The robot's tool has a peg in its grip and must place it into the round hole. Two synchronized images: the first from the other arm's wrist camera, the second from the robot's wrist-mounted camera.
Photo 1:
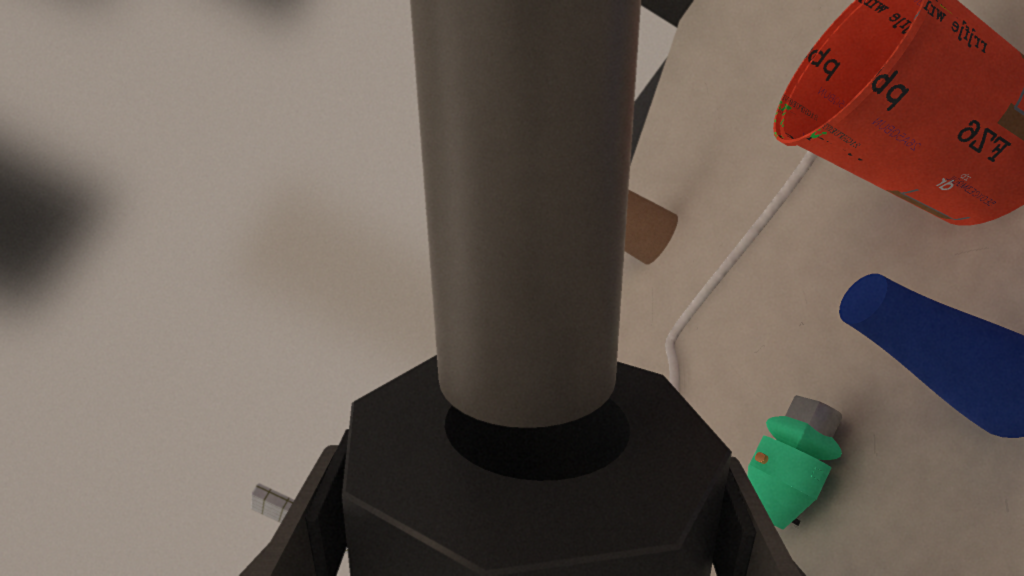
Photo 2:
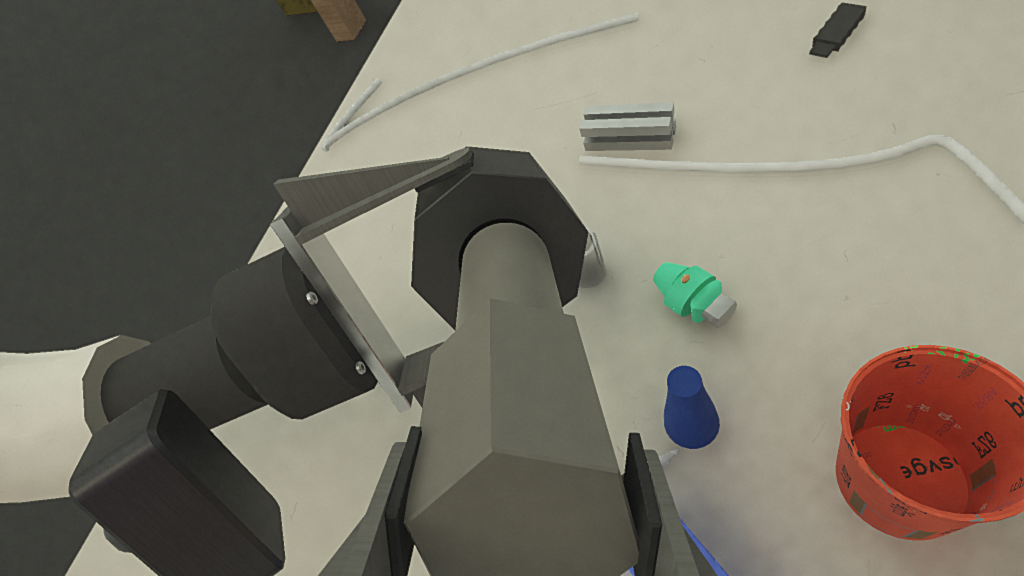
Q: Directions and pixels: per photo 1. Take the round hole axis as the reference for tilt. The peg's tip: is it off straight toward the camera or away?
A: Away, by 4°.
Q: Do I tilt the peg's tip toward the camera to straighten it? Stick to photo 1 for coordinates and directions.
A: Yes.
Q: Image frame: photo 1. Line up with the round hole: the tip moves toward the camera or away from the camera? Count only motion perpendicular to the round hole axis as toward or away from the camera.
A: toward
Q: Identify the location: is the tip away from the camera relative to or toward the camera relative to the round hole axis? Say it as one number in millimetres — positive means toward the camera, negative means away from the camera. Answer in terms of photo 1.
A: -1.2
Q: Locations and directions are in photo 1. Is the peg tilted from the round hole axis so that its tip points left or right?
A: right
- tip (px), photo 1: (526, 373)
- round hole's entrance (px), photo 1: (536, 420)
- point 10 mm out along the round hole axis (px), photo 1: (538, 371)
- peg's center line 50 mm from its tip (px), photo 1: (525, 70)
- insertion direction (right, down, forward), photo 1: [-0.02, 0.94, 0.35]
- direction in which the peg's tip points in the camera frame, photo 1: [0.01, 0.91, 0.41]
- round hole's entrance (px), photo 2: (503, 261)
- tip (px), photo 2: (506, 264)
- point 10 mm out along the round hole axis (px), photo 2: (505, 271)
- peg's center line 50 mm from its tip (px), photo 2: (511, 333)
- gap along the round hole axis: 8.9 mm
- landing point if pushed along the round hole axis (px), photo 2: (503, 255)
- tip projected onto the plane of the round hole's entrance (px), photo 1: (525, 416)
